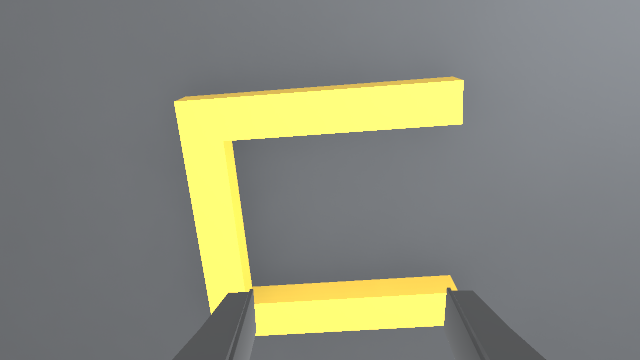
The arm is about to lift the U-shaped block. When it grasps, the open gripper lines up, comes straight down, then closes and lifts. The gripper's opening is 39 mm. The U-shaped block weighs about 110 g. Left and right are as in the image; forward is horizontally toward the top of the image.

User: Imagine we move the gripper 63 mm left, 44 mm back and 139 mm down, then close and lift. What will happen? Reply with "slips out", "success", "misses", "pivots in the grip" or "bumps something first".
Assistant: success
